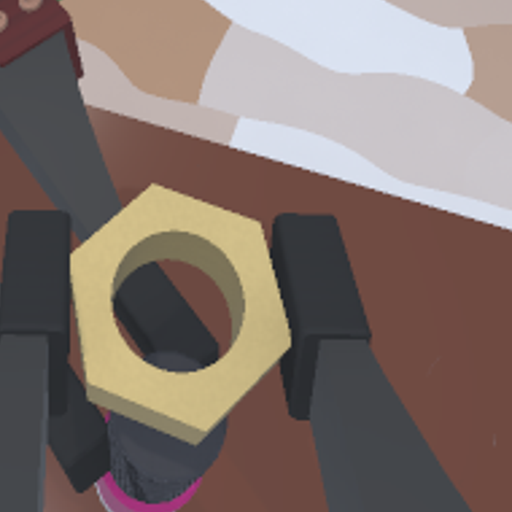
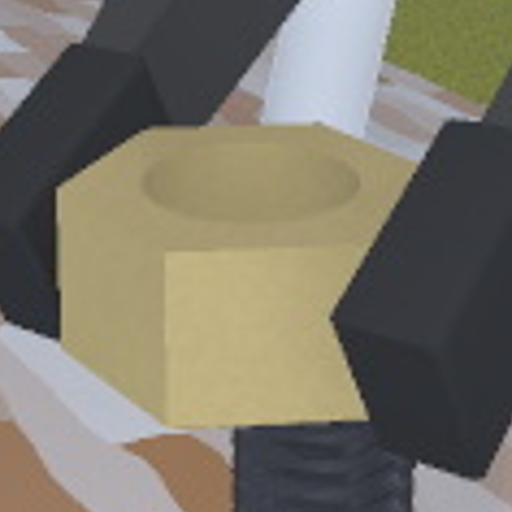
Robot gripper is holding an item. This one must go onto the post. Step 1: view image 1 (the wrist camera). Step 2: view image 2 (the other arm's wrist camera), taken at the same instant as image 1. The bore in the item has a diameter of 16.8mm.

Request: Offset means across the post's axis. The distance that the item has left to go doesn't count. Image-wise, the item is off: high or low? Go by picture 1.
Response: High

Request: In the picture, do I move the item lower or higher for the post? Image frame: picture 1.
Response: Move it lower in the picture.

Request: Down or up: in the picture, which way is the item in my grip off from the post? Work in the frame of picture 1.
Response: up
